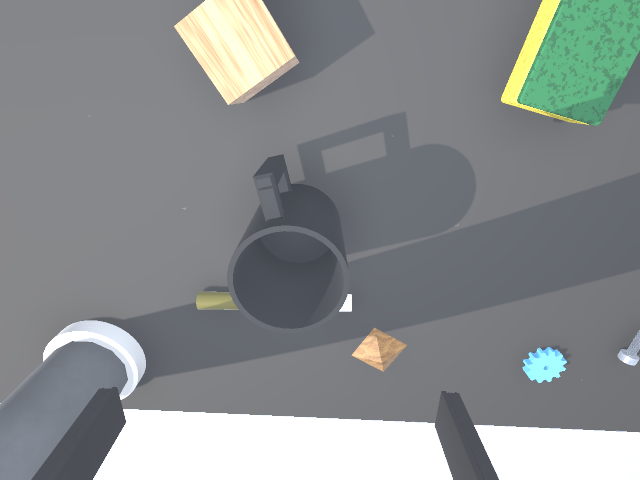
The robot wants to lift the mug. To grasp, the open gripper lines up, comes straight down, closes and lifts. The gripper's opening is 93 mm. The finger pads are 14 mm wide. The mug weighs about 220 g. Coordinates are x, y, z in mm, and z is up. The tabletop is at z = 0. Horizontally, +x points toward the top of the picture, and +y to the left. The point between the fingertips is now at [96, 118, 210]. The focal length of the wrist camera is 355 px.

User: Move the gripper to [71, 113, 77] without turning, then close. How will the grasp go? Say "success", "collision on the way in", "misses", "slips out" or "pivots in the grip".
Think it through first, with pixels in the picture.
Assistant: Open fingertips: [240, 269] and [379, 271]
Their height above the table: 77 mm
Way in: a finger hits the mug at [232, 284].
Answer: collision on the way in

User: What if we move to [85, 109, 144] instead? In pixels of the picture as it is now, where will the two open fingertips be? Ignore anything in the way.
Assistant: [217, 308] and [411, 311]

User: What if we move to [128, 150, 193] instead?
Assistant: [22, 278] and [329, 282]

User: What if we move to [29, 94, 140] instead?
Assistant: [257, 390] and [426, 392]
